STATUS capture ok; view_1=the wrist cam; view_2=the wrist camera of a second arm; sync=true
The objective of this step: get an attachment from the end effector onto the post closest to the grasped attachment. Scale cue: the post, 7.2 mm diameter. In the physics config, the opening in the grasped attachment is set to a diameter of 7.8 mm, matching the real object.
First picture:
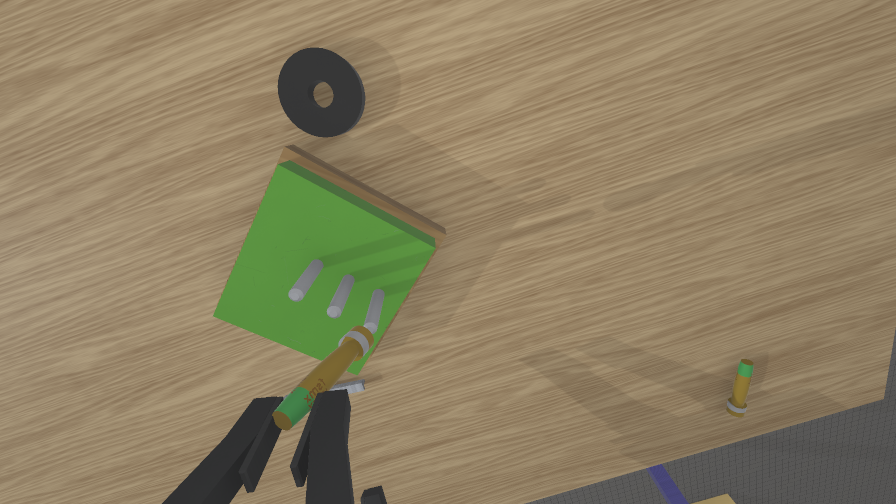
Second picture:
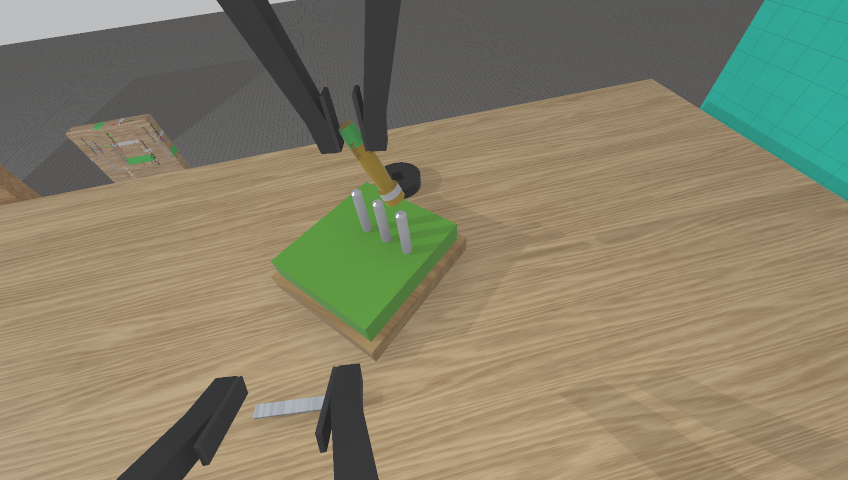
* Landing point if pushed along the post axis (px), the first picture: (365, 326)

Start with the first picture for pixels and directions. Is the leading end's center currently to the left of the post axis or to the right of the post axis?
Left

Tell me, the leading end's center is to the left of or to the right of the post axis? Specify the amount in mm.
Left, 2.7 mm
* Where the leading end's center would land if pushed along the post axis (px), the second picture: (397, 210)
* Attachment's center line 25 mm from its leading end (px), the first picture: (331, 369)
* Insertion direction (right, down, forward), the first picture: [-0.06, -0.36, 0.93]
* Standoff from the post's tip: 9.5 mm
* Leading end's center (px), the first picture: (362, 337)
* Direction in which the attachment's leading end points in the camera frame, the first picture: [0.30, -0.32, 0.90]
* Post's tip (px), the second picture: (400, 212)
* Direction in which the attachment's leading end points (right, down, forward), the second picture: [0.43, 0.62, 0.66]

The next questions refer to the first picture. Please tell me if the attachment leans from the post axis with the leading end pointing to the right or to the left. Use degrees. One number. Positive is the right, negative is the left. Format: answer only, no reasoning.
+20.7

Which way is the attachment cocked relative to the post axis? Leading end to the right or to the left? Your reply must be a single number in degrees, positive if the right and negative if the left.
+20.7
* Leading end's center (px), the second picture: (395, 199)
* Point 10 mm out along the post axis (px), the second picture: (398, 201)
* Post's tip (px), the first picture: (369, 330)
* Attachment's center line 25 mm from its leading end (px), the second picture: (374, 168)
